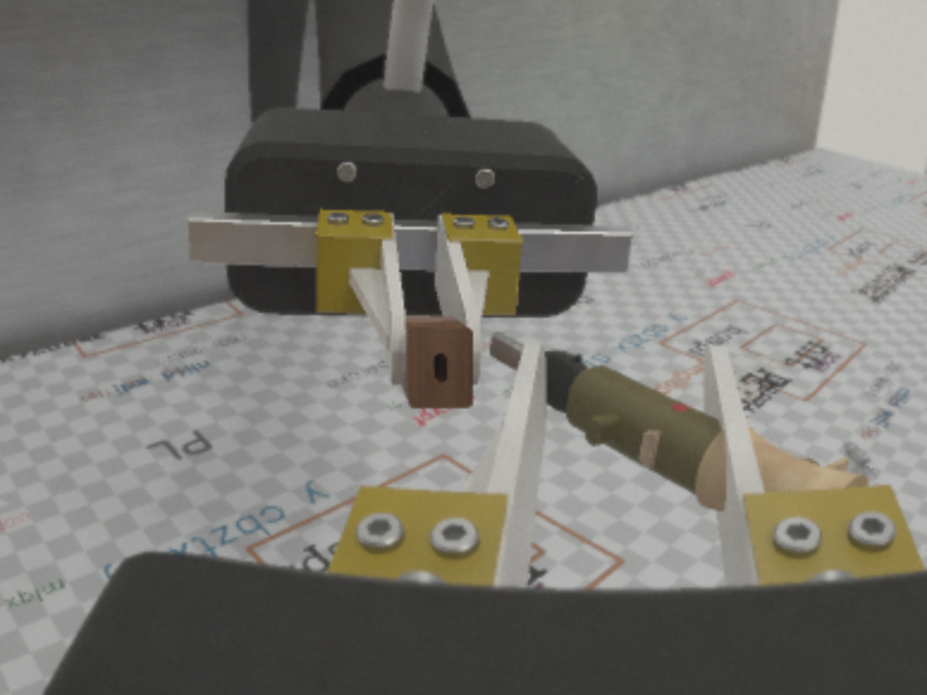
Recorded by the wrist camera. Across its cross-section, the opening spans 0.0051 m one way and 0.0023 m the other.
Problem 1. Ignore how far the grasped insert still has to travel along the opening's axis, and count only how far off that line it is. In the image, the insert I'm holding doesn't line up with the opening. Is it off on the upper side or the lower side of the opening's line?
upper
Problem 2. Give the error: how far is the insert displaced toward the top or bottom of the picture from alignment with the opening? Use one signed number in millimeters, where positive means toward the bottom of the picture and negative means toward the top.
-4.4 mm
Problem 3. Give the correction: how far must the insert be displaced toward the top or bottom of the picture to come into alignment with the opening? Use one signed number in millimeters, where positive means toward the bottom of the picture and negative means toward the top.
+4.4 mm
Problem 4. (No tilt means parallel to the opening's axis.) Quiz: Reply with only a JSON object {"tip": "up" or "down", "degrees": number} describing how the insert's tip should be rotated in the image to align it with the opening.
{"tip": "down", "degrees": 14}
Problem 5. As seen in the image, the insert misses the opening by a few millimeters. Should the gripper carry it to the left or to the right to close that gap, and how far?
To the left, 9.2 mm
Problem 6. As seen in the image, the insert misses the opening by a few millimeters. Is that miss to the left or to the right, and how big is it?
To the right, 9.2 mm
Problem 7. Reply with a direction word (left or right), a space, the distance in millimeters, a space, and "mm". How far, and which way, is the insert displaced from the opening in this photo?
right 9.2 mm
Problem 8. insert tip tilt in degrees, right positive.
-26
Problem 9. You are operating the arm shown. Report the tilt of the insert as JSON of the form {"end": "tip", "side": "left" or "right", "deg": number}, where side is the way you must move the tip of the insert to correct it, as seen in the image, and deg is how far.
{"end": "tip", "side": "right", "deg": 26}
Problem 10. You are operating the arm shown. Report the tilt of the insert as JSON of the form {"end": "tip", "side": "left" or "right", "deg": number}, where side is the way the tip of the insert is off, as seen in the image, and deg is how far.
{"end": "tip", "side": "left", "deg": 26}
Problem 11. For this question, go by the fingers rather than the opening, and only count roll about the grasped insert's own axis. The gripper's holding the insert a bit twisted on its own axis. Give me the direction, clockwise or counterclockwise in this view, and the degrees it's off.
Clockwise, 13°
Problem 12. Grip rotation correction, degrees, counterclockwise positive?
+13°
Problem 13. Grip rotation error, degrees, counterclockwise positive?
-13°
